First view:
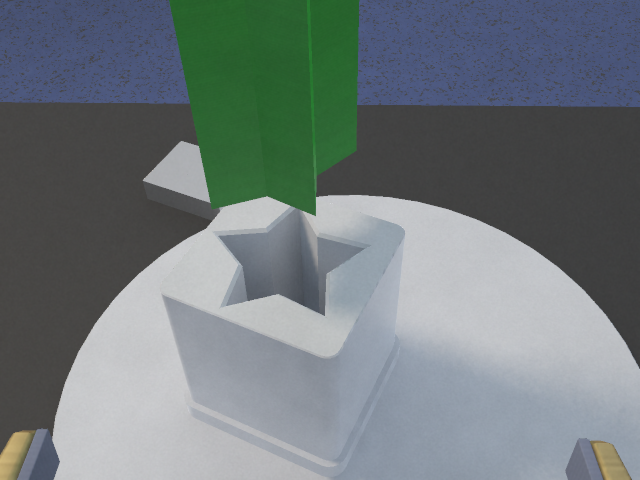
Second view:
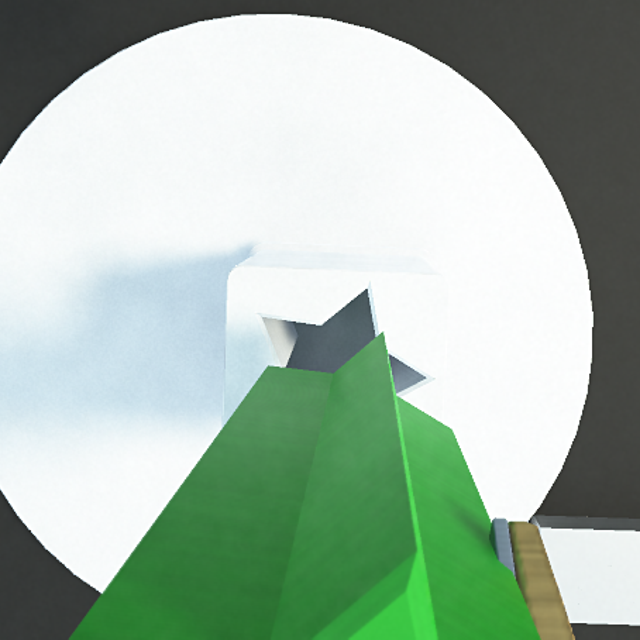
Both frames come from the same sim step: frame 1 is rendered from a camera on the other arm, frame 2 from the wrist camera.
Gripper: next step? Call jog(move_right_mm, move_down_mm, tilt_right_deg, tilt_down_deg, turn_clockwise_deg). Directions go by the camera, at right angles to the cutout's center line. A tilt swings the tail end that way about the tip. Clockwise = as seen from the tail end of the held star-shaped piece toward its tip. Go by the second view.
jog(-4.0, -5.0, 1, 3, 1)
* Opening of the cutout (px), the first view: (286, 257)
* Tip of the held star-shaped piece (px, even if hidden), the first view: (274, 167)
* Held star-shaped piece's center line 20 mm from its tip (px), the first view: (268, 105)
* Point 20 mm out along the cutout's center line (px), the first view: (282, 206)
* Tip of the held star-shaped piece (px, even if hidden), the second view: (350, 425)
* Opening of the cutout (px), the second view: (334, 374)
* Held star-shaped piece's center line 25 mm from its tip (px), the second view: (347, 456)
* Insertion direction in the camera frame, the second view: [0.00, -0.09, 1.00]
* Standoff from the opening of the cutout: 28.1 mm
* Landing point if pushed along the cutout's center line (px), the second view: (351, 394)
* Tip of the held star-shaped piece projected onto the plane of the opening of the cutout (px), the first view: (281, 241)
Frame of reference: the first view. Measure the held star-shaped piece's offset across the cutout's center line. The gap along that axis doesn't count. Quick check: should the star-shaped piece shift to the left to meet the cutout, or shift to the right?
It should shift to the right.
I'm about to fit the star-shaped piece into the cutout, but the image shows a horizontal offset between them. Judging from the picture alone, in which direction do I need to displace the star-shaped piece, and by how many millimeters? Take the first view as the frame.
Right, 1.1 mm.
